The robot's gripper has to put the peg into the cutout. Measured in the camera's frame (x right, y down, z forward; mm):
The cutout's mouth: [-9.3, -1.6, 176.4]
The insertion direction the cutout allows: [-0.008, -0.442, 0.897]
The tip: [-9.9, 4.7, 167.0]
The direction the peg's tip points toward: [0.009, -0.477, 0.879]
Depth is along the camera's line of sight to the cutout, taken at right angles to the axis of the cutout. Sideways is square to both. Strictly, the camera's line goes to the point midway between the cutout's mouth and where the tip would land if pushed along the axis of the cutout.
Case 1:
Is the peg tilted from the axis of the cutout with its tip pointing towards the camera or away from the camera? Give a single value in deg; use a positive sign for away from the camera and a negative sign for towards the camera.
-2.3

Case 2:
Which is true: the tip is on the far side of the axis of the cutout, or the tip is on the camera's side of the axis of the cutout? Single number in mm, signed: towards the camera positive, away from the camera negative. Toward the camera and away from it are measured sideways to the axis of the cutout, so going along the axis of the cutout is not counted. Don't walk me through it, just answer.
-1

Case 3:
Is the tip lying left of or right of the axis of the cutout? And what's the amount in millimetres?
Left, 1 mm

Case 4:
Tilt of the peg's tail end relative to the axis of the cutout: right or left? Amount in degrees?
Left, 0.7 degrees
